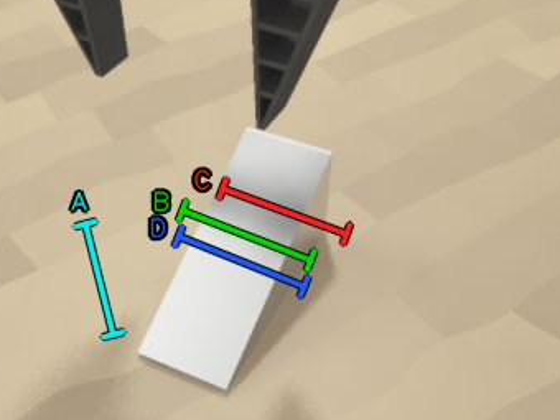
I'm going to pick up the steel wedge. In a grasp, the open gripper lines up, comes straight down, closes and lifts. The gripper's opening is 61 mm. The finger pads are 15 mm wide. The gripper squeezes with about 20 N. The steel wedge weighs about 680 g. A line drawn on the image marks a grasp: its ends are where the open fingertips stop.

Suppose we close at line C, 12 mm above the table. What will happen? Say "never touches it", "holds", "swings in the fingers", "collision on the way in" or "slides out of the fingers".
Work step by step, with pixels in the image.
Open fingertips: (222, 188) and (346, 234)
Way in: clear.
The fingers overlap it by 31 mm from their tips.
Width at the pads: 38 mm
Once gripped, the pads press on it head-on.
Weight: about 680 g
Center of mass: (253, 242), 26 mm horizontally from the middle of where it's gripped
The pads can hold that.
Answer: holds
